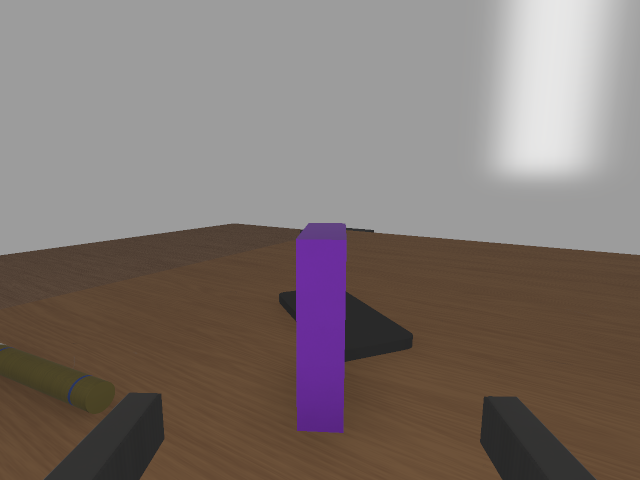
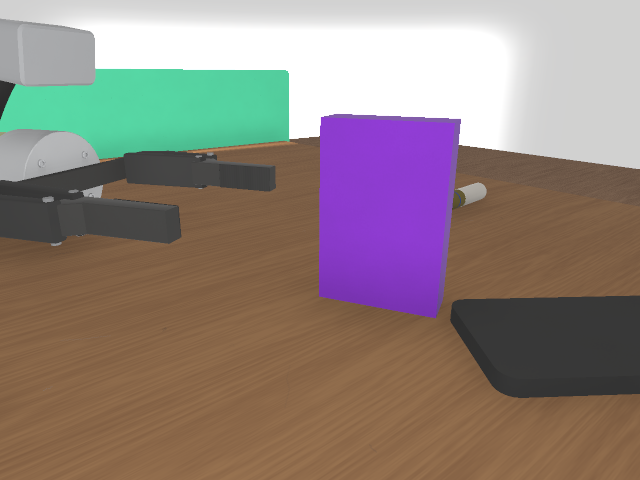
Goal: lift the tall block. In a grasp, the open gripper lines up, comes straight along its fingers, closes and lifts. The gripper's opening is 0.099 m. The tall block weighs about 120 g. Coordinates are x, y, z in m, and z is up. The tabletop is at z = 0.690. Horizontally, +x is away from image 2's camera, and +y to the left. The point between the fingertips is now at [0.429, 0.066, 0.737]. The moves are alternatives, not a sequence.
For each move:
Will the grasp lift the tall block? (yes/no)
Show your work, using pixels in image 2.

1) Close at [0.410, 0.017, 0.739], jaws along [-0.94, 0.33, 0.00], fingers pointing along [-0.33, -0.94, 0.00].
Open fingertips: [279, 231] and [344, 184]
Their height above the table: 0.049 m
Way in: clear.
Between the pads: nothing. They close 0.004 m short of it.
Answer: no

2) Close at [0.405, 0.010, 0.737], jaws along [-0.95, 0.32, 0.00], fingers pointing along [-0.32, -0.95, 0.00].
Open fingertips: [297, 240] and [356, 190]
Their height above the table: 0.047 m
Way in: clear.
The fingers overlap it by 0.005 m from their tips.
Width at the pads: 0.022 m
Once gripped, the pads press on it head-on.
Weight: about 120 g
Center of mass: [385, 213]
The pads can hold that.
Answer: yes

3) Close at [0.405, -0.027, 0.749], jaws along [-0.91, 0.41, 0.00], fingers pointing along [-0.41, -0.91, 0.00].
Open fingertips: [373, 213] and [425, 171]
Their height above the table: 0.059 m
Way in: clear.
The fingers overlap it by 0.038 m from their tips.
Width at the pads: 0.023 m
Once gripped, the pads press on it head-on.
Weight: about 120 g
Center of mass: [385, 213]
The pads can hold that.
Answer: yes
